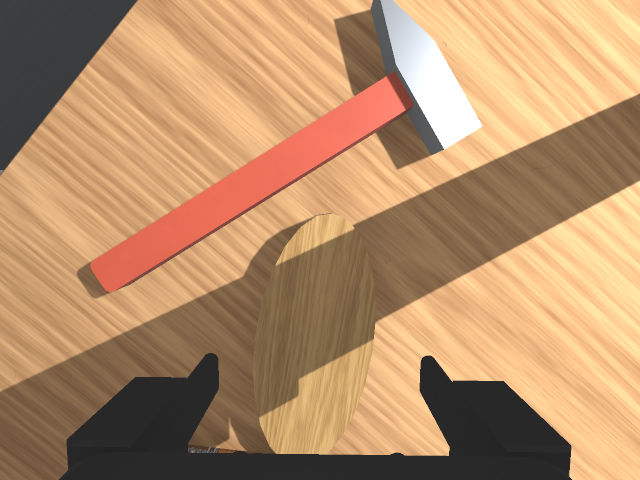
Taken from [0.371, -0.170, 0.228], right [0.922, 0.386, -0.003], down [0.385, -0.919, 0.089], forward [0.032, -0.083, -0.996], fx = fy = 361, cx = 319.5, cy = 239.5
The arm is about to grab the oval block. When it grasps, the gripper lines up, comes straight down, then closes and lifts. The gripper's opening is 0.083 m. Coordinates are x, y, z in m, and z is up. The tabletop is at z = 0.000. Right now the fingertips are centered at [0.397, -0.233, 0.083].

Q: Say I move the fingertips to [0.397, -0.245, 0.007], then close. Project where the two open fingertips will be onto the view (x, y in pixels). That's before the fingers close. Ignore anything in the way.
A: [247, 334] and [379, 335]

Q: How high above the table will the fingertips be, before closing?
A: 0.007 m

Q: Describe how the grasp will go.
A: It's held firmly, and lifts cleanly.
